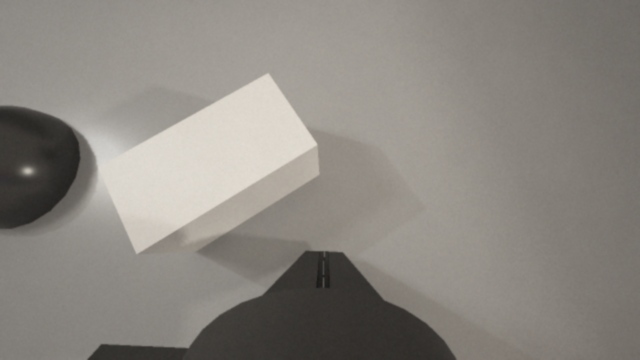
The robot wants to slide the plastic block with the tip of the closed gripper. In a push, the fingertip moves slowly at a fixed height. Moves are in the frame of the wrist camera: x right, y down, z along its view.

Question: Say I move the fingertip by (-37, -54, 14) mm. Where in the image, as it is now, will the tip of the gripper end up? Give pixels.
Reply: (259, 153)

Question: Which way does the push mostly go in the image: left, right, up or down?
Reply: up

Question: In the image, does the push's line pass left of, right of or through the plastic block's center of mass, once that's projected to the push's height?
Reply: Right of it

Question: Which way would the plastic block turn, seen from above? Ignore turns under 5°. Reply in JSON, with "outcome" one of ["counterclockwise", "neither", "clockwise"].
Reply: {"outcome": "counterclockwise"}

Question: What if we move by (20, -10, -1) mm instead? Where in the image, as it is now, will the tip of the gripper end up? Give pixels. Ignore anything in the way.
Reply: (361, 235)
